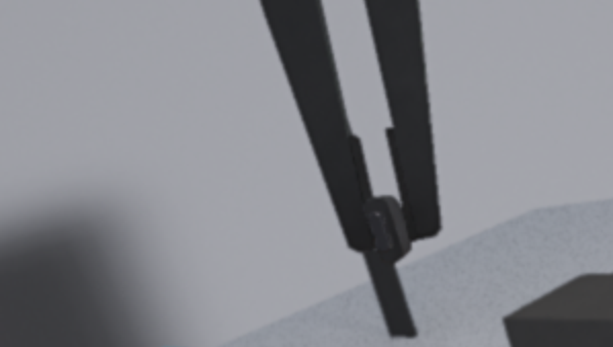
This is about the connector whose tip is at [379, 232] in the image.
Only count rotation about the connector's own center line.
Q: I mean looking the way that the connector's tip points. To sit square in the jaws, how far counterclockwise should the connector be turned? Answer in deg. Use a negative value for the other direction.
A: 4
